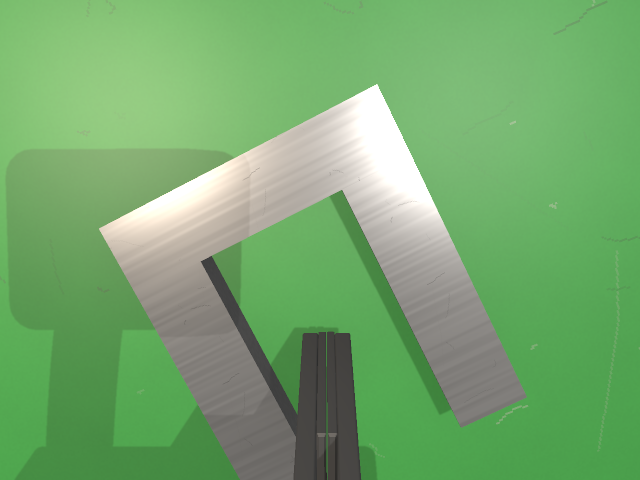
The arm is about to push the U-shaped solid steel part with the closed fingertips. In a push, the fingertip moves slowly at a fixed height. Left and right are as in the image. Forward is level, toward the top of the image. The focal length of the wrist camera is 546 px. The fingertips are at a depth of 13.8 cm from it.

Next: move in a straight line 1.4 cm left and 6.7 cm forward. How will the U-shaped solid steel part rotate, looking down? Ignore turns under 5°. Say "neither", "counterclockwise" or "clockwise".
neither
